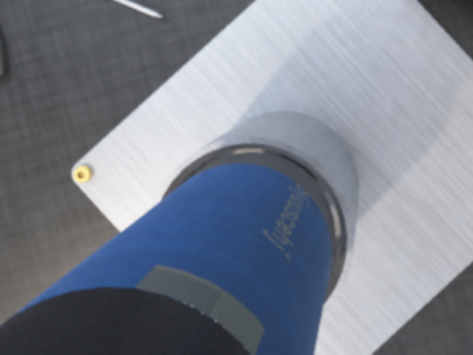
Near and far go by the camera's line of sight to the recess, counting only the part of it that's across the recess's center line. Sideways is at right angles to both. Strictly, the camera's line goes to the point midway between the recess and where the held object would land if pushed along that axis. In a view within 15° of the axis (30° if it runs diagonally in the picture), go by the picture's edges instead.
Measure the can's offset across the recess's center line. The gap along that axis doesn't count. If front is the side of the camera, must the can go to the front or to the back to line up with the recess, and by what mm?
To the back, 4 mm.

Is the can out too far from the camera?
No
